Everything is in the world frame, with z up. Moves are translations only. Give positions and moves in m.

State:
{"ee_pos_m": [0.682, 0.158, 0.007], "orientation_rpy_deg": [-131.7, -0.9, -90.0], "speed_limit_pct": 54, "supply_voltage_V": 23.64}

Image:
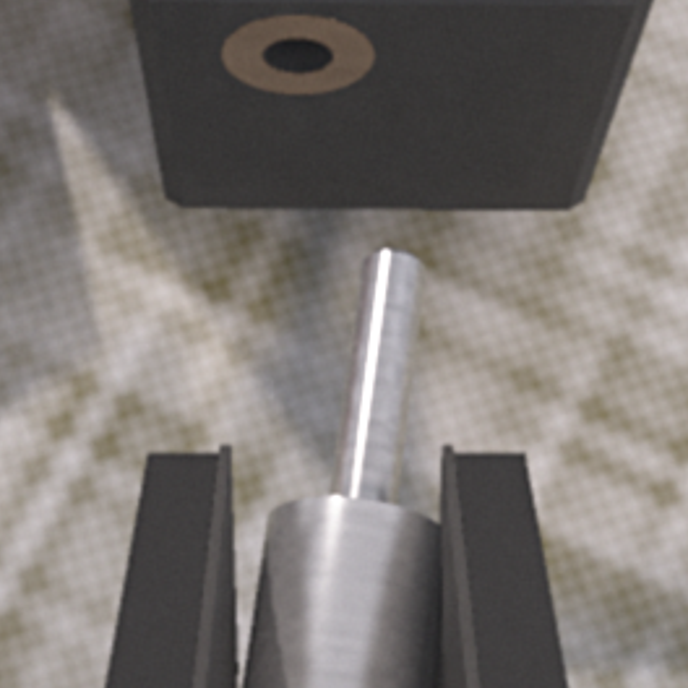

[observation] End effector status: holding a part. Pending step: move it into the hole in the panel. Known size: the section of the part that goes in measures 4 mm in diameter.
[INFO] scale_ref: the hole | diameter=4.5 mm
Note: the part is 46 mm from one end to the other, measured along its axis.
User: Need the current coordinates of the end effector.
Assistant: [0.682, 0.158, 0.007]
